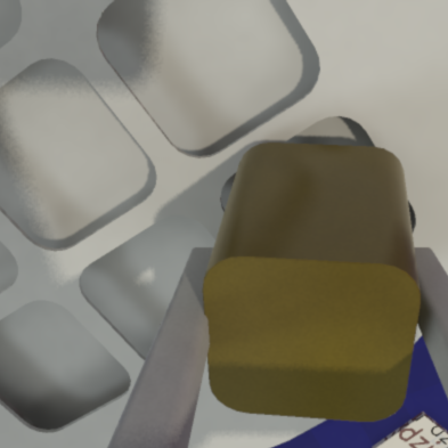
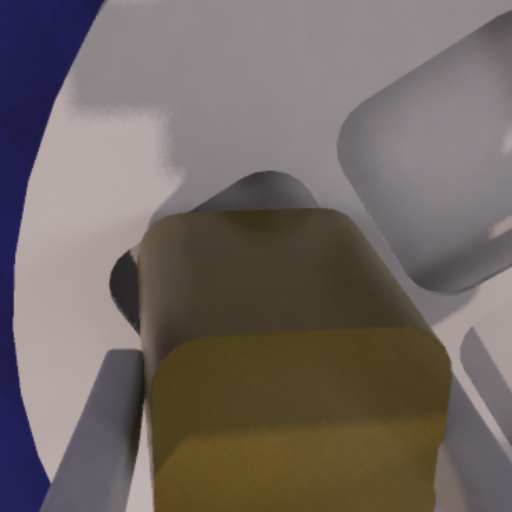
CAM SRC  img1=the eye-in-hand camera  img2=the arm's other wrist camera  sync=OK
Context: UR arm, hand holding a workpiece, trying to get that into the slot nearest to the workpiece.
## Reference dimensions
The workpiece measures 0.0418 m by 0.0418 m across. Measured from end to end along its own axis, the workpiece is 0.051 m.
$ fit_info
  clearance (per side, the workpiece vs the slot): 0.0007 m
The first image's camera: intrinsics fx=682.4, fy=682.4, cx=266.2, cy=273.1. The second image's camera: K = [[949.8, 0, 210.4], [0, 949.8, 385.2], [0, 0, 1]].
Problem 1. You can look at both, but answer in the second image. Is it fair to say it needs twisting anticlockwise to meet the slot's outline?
Yes
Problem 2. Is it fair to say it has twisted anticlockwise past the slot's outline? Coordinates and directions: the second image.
No
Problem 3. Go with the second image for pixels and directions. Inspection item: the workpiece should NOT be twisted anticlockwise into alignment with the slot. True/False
False
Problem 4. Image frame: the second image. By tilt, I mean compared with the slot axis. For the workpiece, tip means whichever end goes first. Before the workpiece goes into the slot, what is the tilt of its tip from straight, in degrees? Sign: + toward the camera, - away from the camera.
-3°
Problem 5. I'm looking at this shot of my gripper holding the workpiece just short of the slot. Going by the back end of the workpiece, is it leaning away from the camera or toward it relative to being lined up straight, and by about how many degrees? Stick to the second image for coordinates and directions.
Toward the camera, 3°
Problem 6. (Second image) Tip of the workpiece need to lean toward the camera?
Yes
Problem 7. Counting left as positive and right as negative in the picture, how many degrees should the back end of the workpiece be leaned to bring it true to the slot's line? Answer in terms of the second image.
6°
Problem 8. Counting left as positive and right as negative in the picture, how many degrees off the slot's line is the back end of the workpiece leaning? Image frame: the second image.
-6°
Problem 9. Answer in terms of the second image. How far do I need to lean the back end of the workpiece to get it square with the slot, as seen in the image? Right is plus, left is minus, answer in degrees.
-6°
